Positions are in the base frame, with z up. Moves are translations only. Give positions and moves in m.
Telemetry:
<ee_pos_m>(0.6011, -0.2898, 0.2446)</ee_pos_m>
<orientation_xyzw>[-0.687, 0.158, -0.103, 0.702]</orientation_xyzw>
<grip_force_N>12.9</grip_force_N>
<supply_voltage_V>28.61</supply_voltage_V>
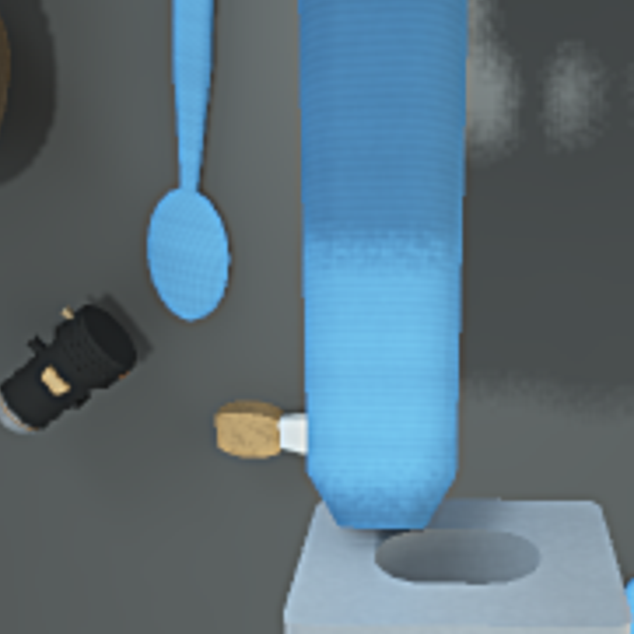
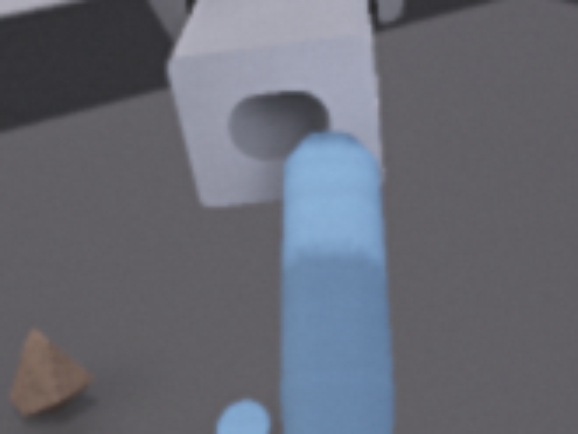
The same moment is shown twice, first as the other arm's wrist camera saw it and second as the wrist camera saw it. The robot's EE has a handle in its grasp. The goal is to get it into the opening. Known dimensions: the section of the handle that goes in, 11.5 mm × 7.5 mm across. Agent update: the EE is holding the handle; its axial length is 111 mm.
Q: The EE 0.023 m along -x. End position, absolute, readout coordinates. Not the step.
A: (0.5781, -0.2898, 0.2446)
